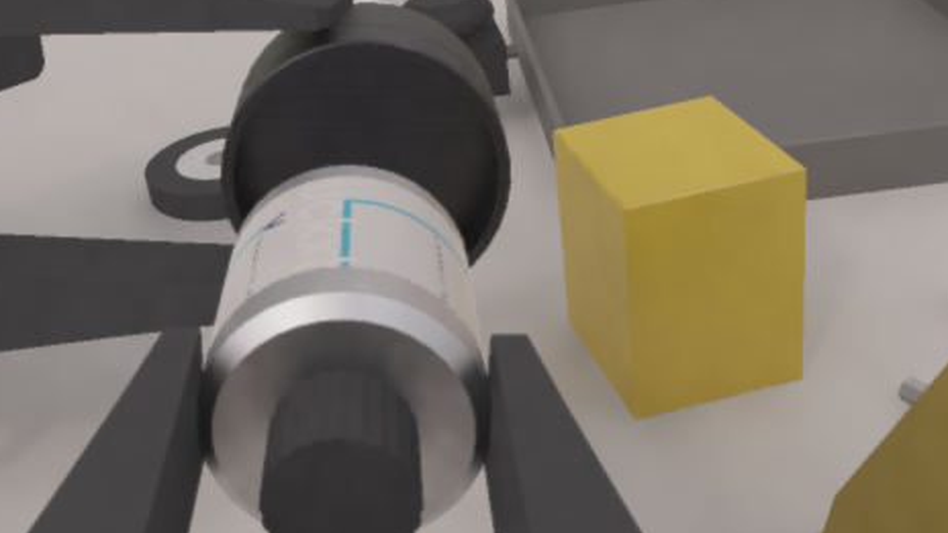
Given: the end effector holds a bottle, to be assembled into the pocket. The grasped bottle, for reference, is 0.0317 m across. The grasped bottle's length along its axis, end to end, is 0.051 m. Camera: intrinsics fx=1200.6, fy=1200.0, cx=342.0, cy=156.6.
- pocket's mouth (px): (365, 181)
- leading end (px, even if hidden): (349, 268)
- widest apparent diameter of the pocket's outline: 266 px
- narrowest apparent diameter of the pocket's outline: 244 px
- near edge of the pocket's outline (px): (368, 53)
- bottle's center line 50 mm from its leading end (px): (341, 500)
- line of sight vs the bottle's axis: 26.5 degrees
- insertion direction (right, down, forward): [0.02, -0.36, 0.93]
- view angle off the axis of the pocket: 22.3 degrees
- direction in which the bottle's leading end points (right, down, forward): [0.02, -0.36, 0.93]
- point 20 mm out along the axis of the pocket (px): (365, 236)
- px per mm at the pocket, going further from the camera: 6.1
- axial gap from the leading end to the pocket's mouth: 22.8 mm
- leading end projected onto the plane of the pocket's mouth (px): (351, 201)
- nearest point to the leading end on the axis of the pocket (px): (365, 245)

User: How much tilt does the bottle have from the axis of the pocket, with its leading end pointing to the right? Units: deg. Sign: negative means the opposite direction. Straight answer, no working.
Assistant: 0.1

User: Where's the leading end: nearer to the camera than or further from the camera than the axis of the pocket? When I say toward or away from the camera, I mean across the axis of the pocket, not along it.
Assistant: further

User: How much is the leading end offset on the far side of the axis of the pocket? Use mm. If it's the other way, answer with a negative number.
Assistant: 3.5

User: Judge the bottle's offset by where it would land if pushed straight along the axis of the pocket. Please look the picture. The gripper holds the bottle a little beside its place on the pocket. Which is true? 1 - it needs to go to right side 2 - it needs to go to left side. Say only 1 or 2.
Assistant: 1
